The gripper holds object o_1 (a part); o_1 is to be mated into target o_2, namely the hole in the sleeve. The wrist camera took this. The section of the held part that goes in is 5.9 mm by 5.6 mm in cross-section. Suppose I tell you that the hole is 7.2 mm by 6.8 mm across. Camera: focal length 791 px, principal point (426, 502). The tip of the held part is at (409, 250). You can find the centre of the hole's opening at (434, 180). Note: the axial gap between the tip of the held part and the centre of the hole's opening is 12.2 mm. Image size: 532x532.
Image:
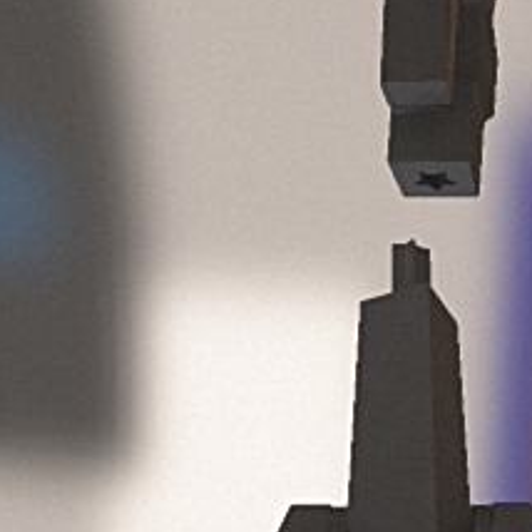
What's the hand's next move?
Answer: Swing the part's tail end 4° to the left and 19° further from the camera, pivoting on its tip. Turn it 15° clockwise, as seen from its tail end. Shift the part 3.0 mm to the right and 3.0 mm further from the camera. Then push it straight in.
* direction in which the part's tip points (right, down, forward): [-0.01, -0.94, 0.35]
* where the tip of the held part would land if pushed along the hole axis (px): (415, 170)
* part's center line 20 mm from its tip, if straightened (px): (400, 383)
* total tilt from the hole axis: 19°
